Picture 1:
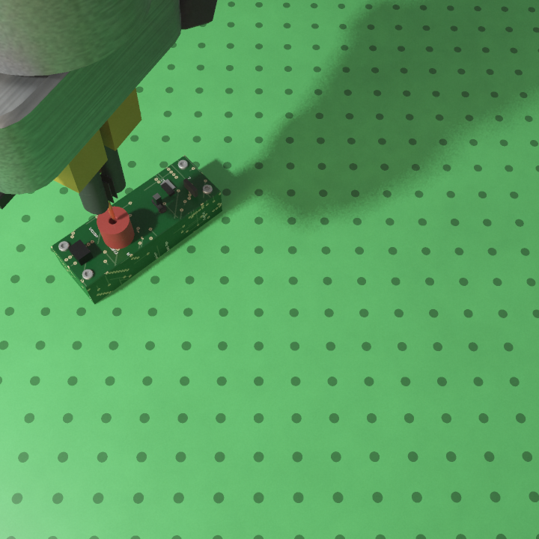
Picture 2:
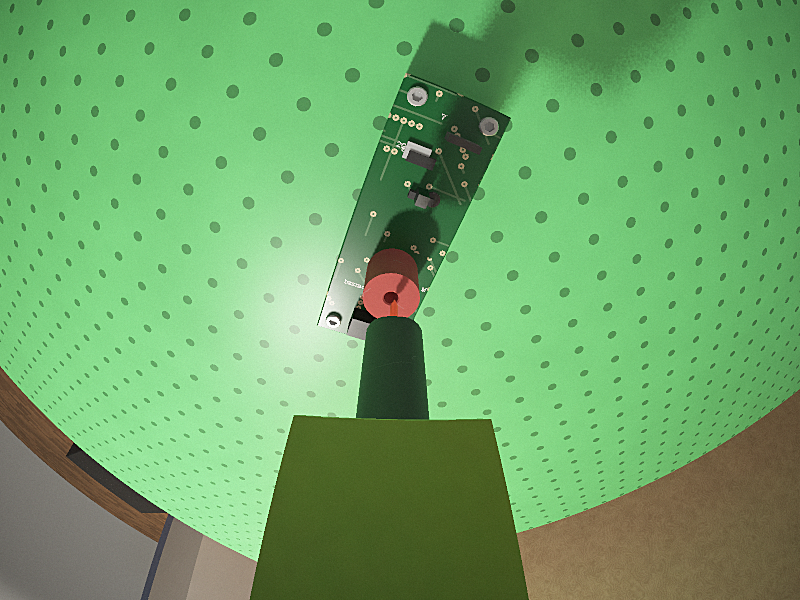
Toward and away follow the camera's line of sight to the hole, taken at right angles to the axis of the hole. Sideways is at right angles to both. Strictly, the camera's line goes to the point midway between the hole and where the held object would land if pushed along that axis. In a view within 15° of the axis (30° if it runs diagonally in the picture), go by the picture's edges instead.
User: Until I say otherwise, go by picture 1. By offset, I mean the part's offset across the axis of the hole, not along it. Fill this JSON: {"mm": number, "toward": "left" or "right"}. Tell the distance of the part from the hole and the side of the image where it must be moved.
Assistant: {"mm": 0.6, "toward": "left"}

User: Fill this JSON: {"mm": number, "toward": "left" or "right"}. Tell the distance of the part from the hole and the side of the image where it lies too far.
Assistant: {"mm": 0.6, "toward": "right"}

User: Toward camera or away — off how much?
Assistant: 0.7 mm toward the camera.

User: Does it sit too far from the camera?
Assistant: No.
